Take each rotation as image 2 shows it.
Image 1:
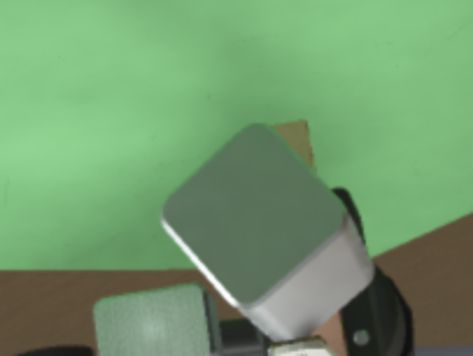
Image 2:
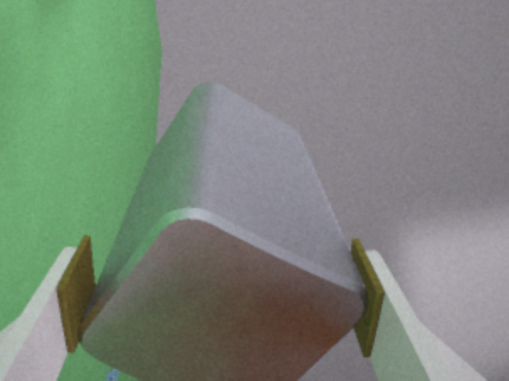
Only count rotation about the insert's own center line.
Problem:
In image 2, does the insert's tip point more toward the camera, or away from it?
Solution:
Away
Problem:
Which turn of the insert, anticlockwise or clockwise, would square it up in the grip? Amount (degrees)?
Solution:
Anticlockwise, 31°
